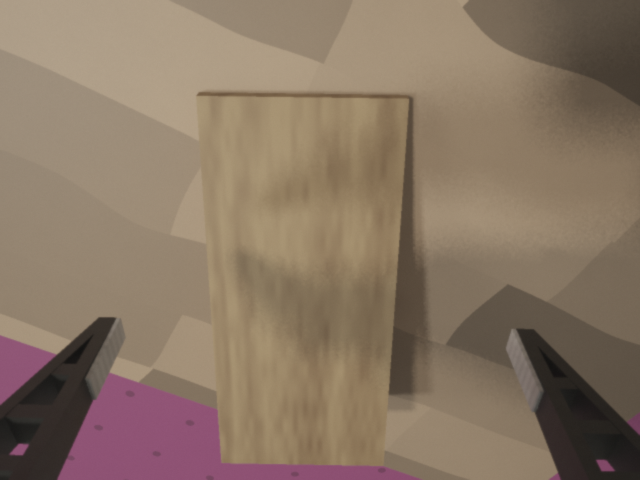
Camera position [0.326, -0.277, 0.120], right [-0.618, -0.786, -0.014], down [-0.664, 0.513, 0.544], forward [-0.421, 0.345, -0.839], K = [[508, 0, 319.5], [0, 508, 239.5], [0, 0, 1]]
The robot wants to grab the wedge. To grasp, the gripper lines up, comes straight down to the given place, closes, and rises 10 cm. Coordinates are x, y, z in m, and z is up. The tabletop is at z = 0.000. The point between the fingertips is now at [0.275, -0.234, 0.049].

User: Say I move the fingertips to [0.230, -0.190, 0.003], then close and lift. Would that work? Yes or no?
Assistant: Yes

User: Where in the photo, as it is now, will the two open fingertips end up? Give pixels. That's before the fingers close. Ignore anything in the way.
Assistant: [189, 372] and [410, 378]

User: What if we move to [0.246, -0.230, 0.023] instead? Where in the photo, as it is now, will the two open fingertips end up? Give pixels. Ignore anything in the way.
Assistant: [234, 331] and [516, 339]
